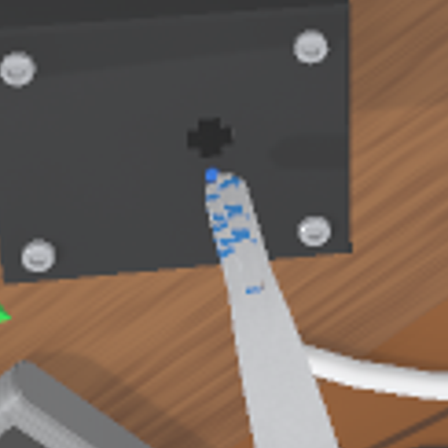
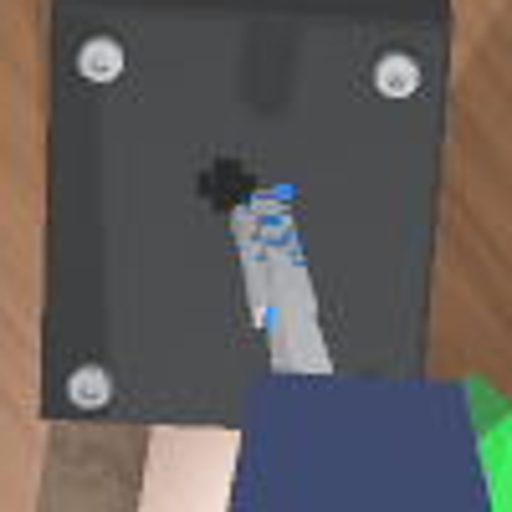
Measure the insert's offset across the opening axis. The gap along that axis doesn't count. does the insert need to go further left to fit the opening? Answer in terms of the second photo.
yes
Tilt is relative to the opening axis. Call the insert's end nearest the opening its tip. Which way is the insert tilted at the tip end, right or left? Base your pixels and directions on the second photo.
Left
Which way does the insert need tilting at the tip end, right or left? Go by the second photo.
Right
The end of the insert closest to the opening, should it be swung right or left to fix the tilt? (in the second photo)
It should be swung right.
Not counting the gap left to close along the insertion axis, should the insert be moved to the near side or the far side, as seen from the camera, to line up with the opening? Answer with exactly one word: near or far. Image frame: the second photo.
far
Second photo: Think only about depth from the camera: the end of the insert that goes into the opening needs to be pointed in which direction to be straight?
Toward the camera
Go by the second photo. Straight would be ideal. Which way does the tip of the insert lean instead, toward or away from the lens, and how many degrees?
Away from the lens, 9°
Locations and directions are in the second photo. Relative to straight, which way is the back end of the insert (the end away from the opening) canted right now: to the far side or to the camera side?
Camera side
